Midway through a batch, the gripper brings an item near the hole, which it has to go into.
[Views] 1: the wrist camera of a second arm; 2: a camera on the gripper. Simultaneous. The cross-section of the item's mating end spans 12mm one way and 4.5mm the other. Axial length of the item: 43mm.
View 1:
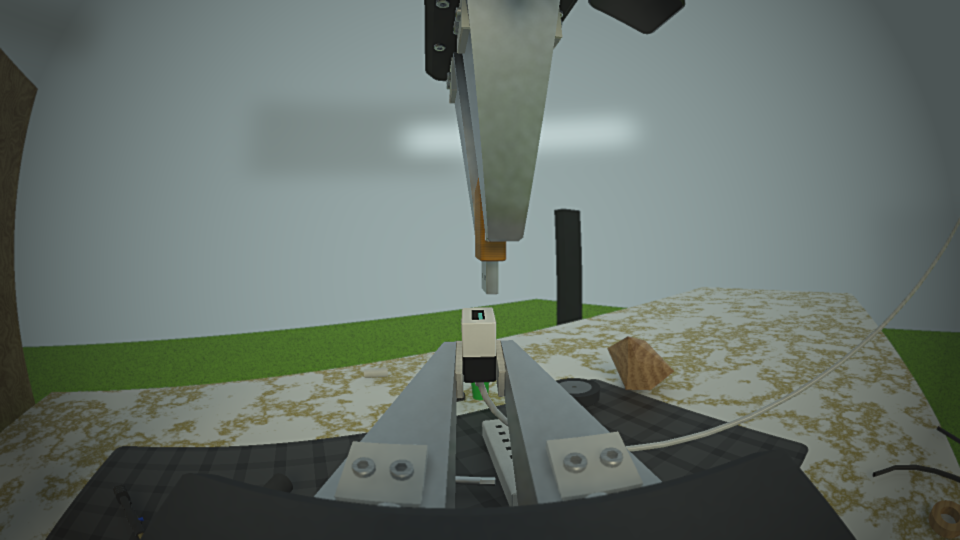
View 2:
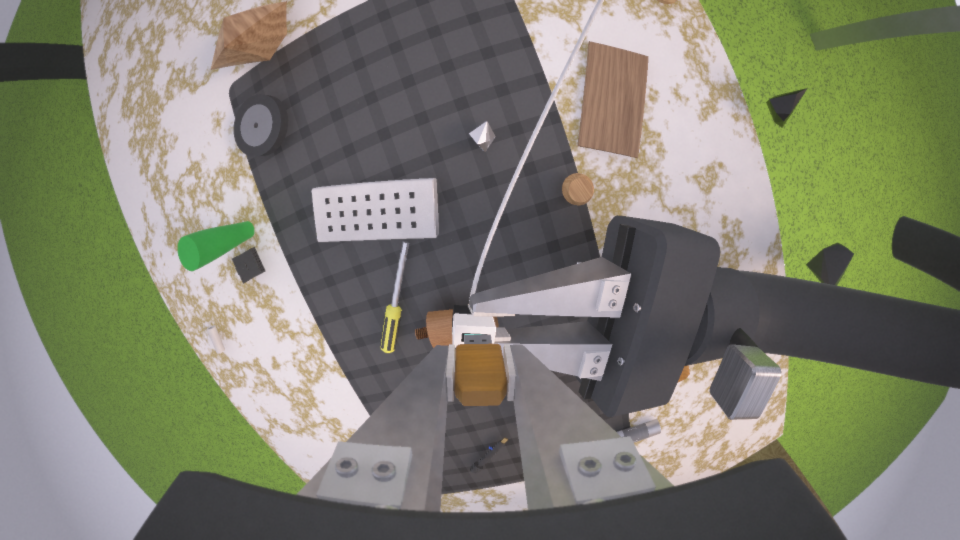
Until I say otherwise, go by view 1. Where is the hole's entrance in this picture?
(478, 314)
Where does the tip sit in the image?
(489, 291)
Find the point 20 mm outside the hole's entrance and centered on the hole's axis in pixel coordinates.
(477, 262)
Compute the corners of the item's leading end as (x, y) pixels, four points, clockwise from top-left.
(481, 289), (493, 288), (498, 294), (486, 294)
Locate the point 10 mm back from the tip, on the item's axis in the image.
(489, 264)
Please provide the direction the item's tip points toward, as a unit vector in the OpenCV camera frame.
[0.01, 0.99, 0.13]
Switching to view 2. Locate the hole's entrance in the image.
(474, 337)
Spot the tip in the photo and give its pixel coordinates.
(477, 338)
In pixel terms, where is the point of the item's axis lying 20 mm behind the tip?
(479, 363)
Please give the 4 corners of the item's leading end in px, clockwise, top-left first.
(464, 334), (491, 334), (490, 343), (464, 343)
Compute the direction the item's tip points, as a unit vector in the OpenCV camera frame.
[-0.03, -0.31, 0.95]
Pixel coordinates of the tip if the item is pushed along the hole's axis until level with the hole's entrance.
(475, 329)
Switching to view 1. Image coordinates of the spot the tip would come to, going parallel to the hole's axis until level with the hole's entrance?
(490, 314)
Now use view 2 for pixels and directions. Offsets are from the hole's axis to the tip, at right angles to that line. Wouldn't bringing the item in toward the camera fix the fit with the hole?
No
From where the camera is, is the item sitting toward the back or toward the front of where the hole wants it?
front
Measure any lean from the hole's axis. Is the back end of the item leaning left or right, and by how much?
Left, 3°
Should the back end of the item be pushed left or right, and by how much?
Right, 3°
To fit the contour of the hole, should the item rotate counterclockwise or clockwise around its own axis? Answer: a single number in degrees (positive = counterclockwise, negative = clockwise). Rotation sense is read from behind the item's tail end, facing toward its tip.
-6
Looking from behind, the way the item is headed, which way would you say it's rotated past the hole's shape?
Counterclockwise.
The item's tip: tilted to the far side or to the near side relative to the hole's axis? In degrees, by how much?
1 deg to the far side
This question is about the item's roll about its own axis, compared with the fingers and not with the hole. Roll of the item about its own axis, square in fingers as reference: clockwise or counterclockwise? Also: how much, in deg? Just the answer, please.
0 deg
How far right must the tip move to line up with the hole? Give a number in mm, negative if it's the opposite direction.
-1.3
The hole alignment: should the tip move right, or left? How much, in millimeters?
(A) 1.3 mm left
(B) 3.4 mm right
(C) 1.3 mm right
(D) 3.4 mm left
A
